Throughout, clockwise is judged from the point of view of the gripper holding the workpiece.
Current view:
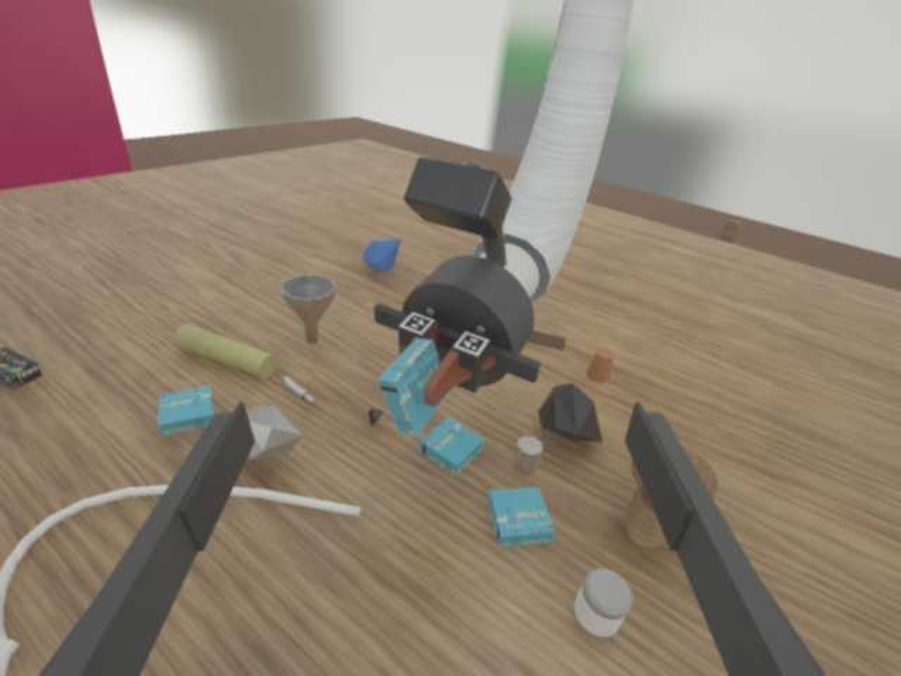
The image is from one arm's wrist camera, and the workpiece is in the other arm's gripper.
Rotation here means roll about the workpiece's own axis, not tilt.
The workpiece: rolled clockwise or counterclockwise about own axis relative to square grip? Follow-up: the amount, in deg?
clockwise, 19°
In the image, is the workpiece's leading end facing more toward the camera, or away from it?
toward
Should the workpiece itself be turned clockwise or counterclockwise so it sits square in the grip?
counterclockwise
